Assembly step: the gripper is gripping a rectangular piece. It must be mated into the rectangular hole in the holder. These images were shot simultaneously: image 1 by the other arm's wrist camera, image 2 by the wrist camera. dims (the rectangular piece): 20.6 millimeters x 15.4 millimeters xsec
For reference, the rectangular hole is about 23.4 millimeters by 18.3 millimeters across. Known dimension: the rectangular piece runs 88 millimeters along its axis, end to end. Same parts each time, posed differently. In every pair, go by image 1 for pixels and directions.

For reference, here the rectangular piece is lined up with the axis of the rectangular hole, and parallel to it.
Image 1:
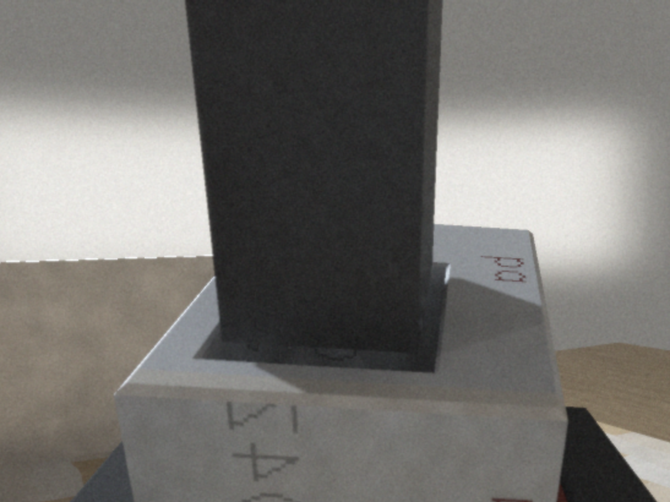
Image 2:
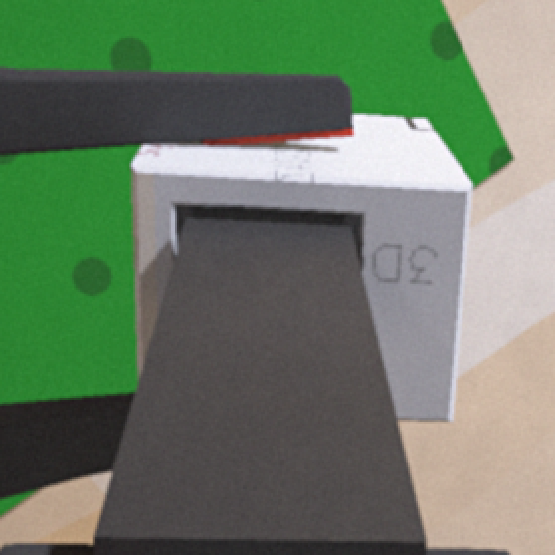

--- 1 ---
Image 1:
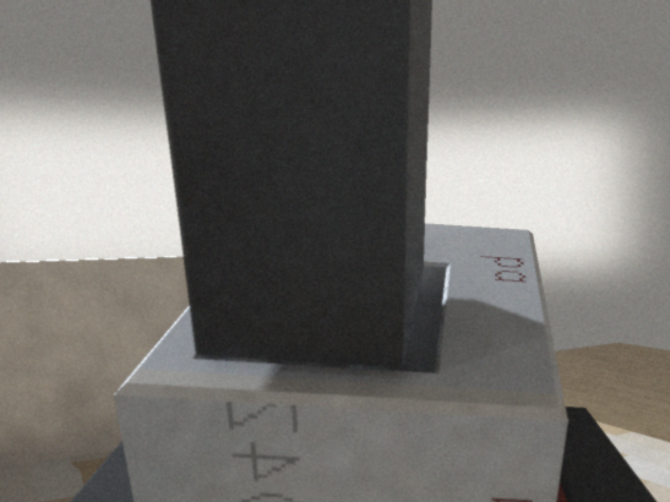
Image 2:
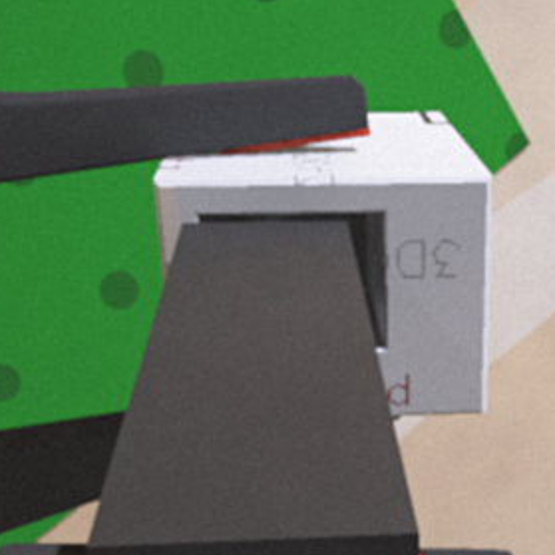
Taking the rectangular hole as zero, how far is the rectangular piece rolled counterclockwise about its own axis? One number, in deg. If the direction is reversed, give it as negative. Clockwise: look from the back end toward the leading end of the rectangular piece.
-0.4

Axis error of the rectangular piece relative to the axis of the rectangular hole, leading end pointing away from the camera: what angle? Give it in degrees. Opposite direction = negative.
0.0
